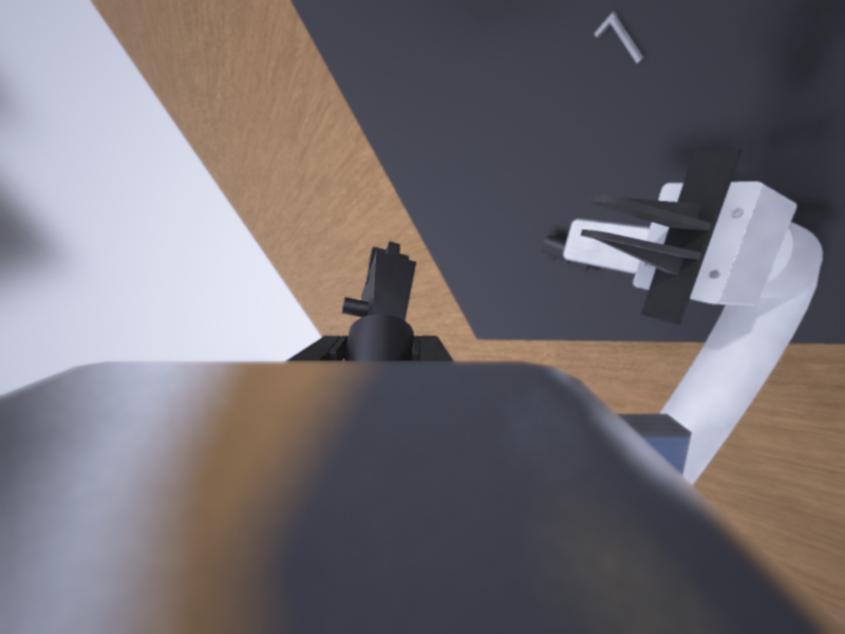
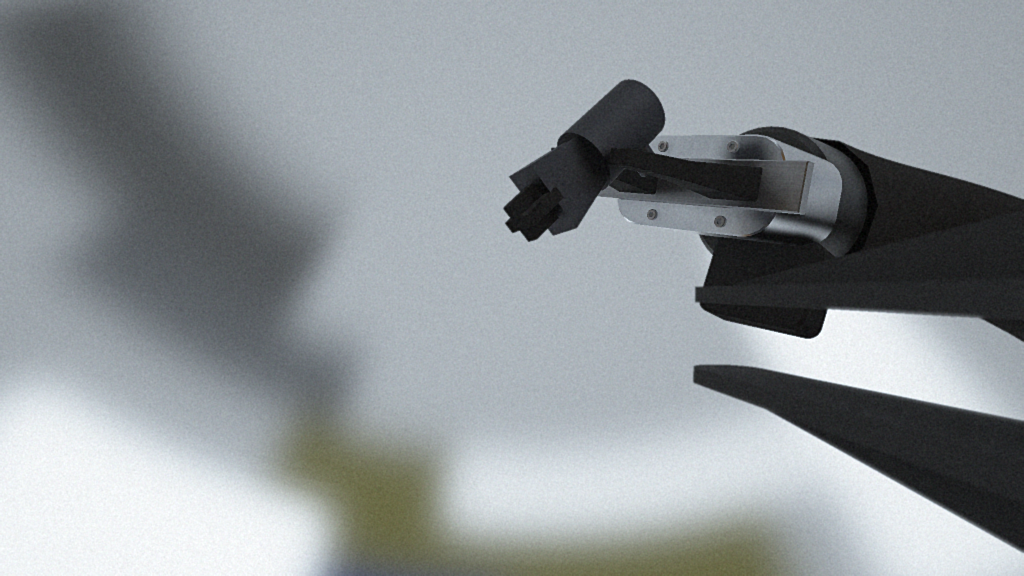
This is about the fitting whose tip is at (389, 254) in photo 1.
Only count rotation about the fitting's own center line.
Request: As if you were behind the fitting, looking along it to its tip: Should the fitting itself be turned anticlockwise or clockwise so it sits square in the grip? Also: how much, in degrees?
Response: 20° anticlockwise

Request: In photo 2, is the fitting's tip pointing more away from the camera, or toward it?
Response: Toward

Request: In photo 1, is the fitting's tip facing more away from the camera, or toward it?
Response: Away

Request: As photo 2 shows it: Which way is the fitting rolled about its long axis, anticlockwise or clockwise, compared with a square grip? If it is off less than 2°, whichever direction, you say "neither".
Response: Anticlockwise
